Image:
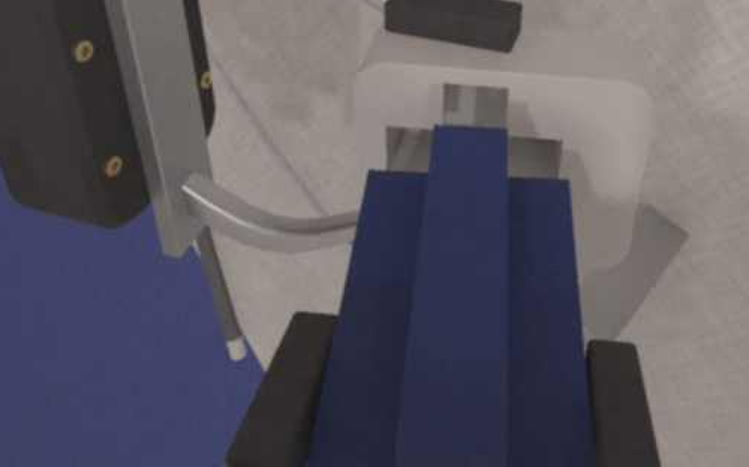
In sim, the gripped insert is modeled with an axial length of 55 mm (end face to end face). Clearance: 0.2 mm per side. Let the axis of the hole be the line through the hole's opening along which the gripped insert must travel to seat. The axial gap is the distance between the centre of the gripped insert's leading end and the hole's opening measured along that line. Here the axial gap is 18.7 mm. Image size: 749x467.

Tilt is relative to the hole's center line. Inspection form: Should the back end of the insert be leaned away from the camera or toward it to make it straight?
The back end should be leaned 5° toward the camera.
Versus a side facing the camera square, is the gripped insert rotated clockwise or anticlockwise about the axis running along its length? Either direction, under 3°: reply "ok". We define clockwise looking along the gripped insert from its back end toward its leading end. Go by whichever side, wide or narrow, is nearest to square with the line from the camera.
ok
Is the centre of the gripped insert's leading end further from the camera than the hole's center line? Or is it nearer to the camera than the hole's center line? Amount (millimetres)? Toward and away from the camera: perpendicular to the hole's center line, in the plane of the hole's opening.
nearer, 6 mm
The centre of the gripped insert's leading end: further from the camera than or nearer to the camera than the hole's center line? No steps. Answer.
nearer
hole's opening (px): (472, 157)
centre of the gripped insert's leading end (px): (467, 198)
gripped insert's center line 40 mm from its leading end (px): (455, 405)
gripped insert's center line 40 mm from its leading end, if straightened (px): (443, 389)
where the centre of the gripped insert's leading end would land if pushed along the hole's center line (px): (475, 136)
